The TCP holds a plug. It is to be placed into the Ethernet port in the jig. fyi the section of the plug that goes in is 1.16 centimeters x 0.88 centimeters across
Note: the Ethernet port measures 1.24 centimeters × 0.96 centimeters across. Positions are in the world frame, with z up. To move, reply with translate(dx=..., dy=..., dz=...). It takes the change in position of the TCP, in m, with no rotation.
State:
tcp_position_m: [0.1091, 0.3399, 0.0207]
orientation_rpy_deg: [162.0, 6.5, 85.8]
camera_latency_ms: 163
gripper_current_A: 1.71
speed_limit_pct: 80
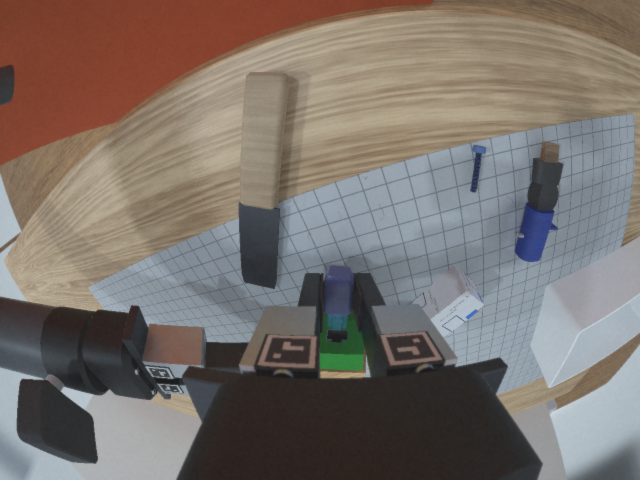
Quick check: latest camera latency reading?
163 ms
